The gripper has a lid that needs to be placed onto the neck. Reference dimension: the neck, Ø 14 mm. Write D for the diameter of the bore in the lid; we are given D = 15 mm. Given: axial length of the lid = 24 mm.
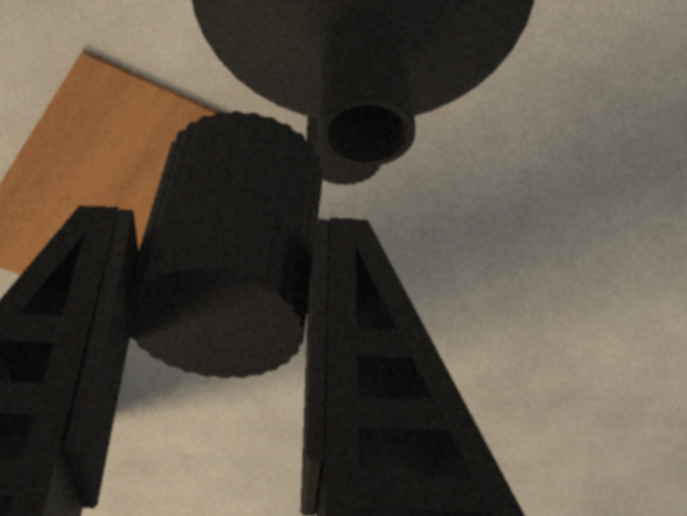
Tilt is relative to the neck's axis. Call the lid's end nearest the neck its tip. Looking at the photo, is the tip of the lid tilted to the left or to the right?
To the right.

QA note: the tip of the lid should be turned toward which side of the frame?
Left

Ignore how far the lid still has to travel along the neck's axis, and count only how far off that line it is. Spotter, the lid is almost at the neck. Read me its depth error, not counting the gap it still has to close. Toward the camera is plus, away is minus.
+4 mm

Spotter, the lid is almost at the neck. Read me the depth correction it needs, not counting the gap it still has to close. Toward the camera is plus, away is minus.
-4 mm
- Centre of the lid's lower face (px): [245, 168]
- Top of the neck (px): [366, 134]
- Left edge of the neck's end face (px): [317, 132]
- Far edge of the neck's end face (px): [363, 168]
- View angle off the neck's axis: 45°
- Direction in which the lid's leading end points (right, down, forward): [0.08, -0.63, 0.77]
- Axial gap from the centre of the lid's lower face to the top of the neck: 11 mm
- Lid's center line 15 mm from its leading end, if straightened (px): [235, 261]
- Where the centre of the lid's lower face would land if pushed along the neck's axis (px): [252, 110]
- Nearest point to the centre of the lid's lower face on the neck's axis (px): [368, 192]
